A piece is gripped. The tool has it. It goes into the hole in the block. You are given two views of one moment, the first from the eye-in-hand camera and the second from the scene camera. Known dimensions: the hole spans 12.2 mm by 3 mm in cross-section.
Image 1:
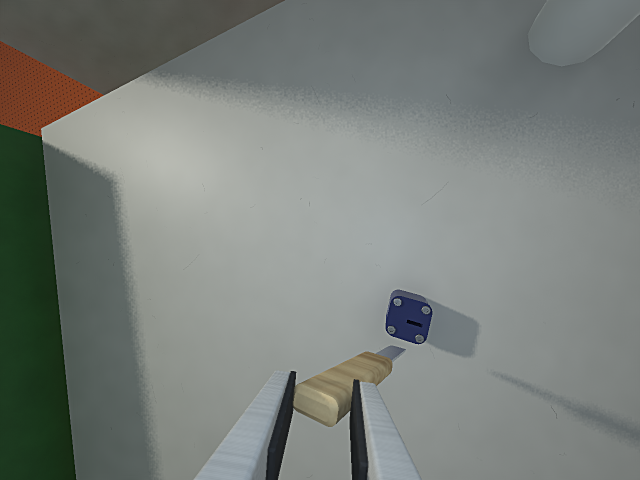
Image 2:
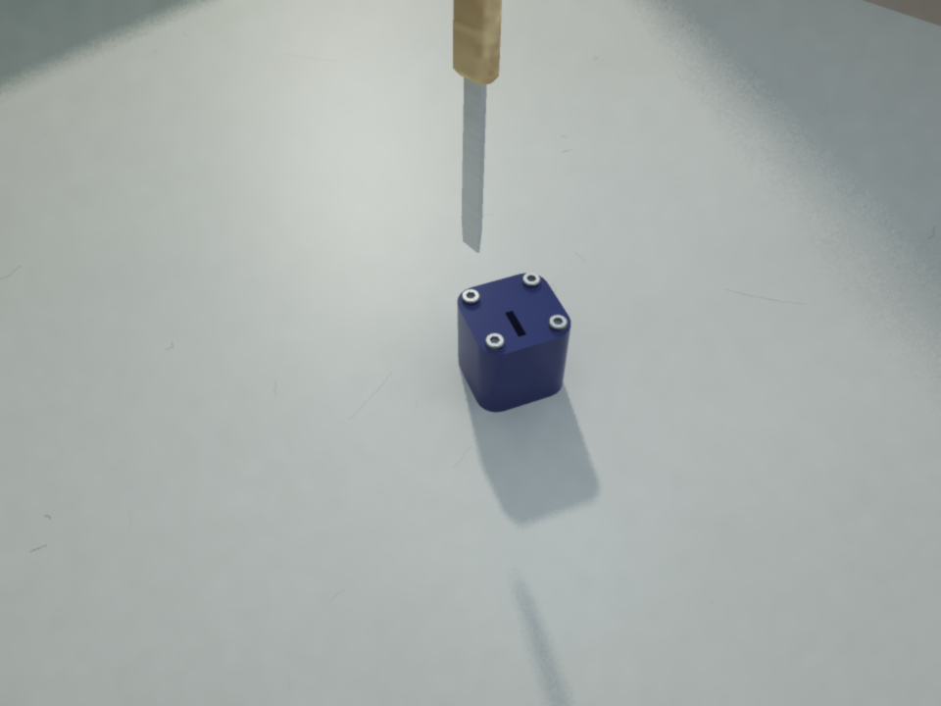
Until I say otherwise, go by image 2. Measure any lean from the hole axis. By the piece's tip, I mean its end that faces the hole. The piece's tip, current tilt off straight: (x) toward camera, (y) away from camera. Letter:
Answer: x
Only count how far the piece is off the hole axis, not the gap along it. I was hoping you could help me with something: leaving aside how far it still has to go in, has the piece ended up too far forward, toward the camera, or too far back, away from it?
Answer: back
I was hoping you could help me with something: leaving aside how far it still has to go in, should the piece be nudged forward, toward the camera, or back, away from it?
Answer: forward
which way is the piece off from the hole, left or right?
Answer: left
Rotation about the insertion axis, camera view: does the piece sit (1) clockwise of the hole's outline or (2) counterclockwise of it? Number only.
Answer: 2
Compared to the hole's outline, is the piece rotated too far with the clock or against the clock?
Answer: against
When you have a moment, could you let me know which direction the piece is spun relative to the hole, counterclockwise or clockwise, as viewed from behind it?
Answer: Counterclockwise
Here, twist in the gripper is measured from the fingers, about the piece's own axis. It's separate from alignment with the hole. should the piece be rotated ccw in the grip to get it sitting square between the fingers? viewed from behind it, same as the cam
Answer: yes
